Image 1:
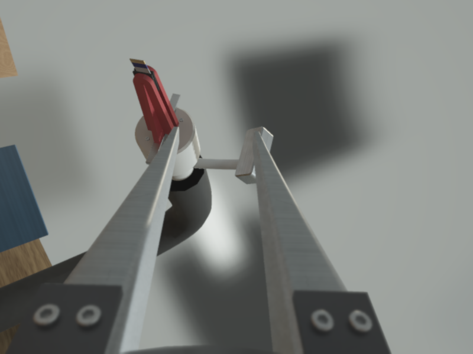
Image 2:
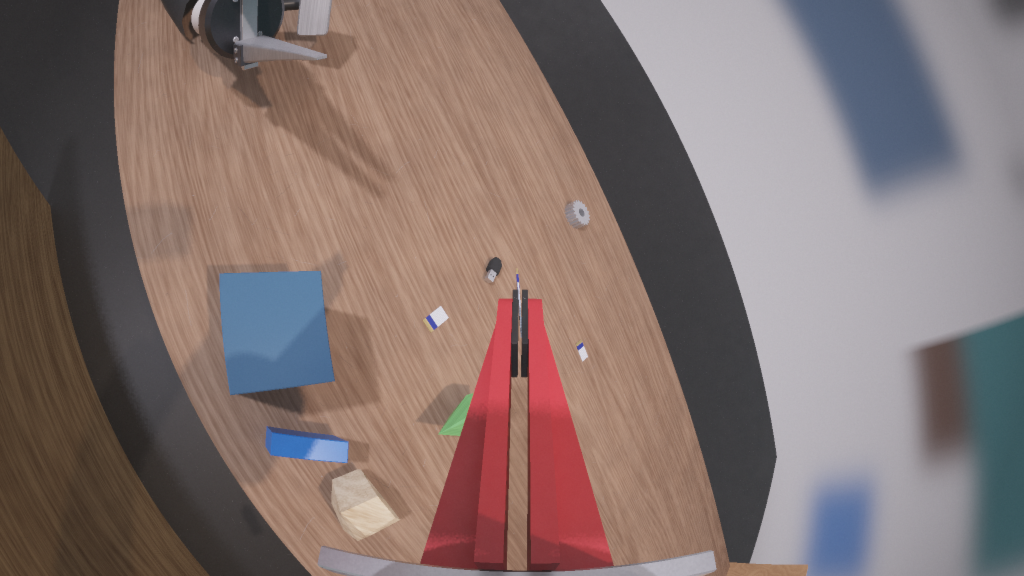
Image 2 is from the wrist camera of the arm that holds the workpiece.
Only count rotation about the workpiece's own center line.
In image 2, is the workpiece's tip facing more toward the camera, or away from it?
away
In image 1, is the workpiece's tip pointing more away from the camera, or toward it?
toward
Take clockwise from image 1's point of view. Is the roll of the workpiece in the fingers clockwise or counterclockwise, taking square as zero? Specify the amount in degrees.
clockwise, 2°
